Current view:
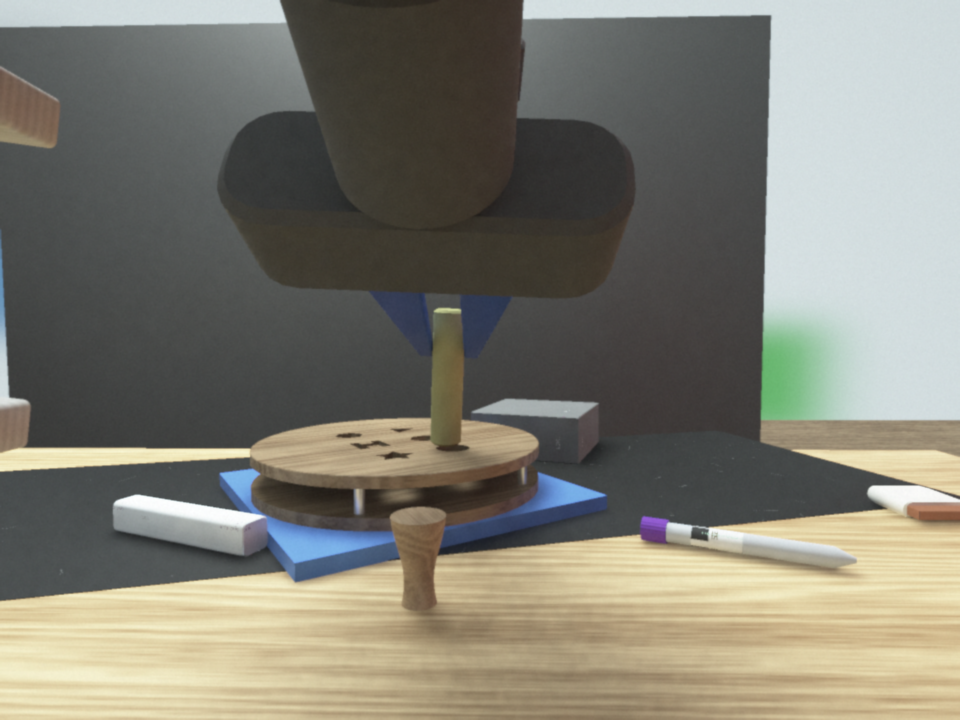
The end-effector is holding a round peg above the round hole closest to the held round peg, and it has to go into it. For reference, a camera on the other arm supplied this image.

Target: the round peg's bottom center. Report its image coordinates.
x=445, y=443

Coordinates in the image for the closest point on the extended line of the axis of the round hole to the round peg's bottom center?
x=452, y=442

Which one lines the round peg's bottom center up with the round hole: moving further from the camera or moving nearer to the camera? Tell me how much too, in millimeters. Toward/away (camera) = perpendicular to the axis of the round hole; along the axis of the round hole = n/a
Hard to tell from this view: somewhere between 4.0 mm nearer and 8.0 mm further. A closer look or another angle would help.

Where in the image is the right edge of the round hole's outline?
x=469, y=447

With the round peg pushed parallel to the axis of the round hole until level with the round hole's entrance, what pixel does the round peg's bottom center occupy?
x=445, y=448

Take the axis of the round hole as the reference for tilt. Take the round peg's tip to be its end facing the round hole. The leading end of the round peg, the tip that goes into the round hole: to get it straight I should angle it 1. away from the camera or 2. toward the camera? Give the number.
2

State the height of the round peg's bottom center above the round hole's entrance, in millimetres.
3.2

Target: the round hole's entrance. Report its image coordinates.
x=452, y=447

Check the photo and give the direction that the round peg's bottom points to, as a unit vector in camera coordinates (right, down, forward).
[-0.04, 0.99, 0.14]

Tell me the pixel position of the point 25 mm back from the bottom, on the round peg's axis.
x=446, y=399

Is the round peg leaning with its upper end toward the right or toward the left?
Its upper end is leaning toward the right.

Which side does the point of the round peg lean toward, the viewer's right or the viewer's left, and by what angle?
The viewer's left, 2°

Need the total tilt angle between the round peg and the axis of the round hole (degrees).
5
